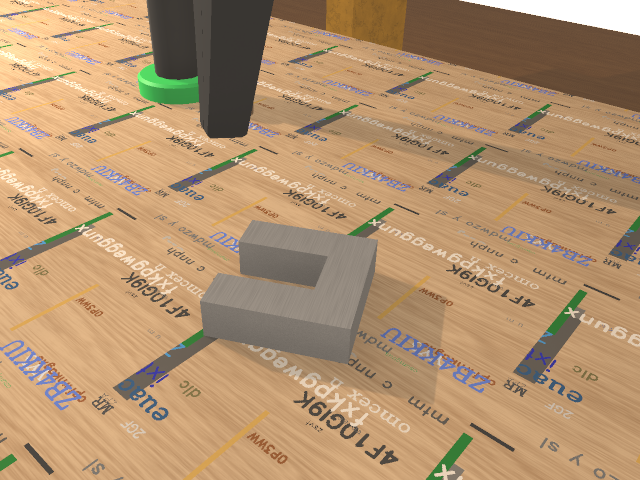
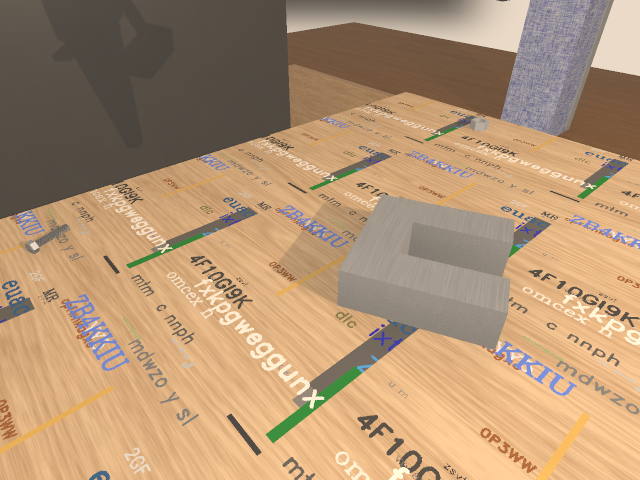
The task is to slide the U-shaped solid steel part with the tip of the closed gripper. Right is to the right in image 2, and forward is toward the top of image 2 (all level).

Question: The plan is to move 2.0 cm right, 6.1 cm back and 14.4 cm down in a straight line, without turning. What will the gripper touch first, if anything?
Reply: The U-shaped solid steel part
